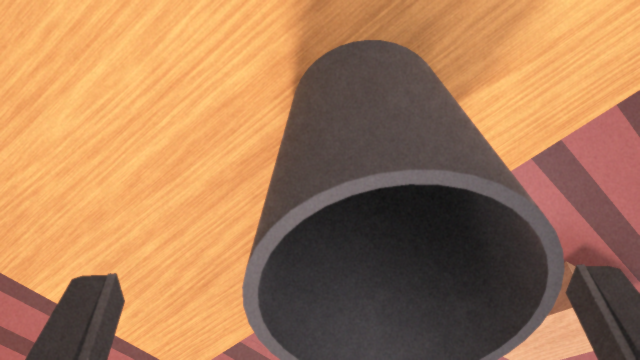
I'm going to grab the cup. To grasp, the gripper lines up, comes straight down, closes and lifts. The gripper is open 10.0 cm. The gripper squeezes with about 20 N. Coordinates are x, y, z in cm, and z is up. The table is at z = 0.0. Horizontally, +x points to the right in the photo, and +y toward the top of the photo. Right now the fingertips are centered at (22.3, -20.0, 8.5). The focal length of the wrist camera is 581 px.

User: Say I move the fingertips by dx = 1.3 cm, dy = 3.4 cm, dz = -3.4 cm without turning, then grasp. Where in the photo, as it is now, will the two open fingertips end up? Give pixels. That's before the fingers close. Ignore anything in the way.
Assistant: (185, 76) and (609, 72)

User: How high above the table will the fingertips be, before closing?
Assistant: 5.1 cm

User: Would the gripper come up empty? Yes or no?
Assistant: Yes
